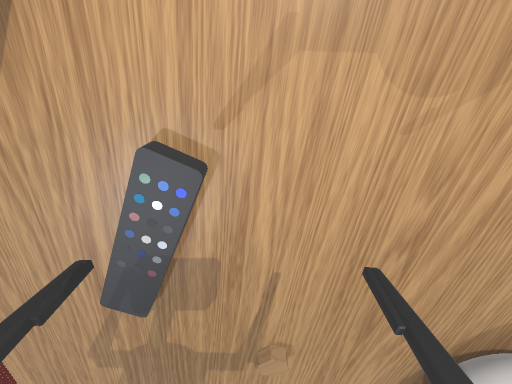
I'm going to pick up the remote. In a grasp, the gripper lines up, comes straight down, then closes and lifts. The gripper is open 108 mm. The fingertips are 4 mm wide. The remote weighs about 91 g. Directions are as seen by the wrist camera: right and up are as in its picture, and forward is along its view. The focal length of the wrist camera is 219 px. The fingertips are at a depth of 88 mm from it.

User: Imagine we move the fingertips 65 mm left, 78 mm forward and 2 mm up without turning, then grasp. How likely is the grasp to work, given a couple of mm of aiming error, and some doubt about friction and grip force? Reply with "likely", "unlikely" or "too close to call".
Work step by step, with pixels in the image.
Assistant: Open fingertips: [84, 226] and [227, 230]
Their height above the table: 9 mm
Way in: clear.
The fingers overlap it by 8 mm from their tips.
Width at the pads: 47 mm
Once gripped, the pads press on it about 25° from head-on.
Weight: about 91 g
Center of mass: [147, 243], 16 mm horizontally from the middle of where it's gripped
The pads can hold that.
Answer: likely
